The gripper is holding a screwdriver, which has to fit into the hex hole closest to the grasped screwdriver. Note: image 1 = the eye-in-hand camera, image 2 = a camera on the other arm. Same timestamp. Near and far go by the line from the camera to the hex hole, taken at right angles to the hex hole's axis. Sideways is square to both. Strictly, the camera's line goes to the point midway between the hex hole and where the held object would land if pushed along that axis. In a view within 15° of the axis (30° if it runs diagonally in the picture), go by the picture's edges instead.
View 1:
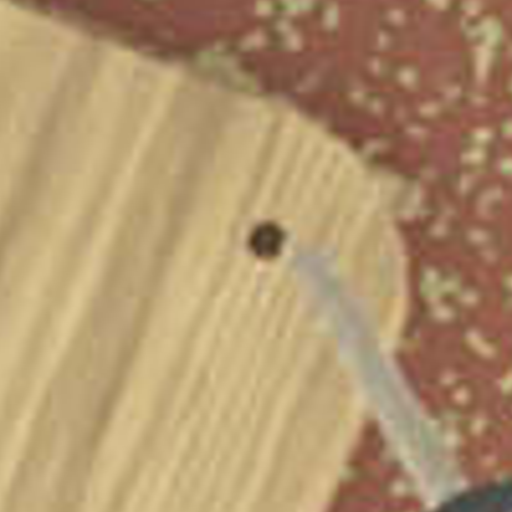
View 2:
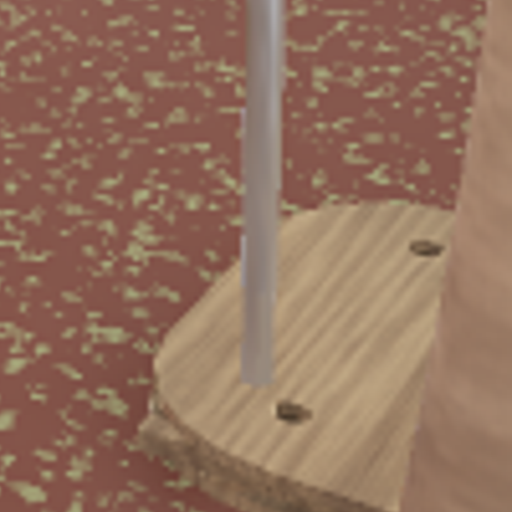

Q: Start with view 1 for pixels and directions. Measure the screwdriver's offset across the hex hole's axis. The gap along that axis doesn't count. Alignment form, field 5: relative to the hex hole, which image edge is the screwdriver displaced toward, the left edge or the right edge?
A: Right edge
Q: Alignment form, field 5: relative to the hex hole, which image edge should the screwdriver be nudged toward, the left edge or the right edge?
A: Left edge
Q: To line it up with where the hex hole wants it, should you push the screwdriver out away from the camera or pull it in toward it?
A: Pull in
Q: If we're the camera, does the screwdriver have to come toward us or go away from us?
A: toward us
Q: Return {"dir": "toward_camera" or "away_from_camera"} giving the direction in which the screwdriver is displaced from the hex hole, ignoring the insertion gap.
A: {"dir": "away_from_camera"}
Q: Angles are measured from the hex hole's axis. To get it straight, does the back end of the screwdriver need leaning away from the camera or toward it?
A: Toward the camera
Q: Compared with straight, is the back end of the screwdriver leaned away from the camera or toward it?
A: Away from the camera
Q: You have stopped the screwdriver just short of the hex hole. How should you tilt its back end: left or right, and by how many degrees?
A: Left, 3.0°
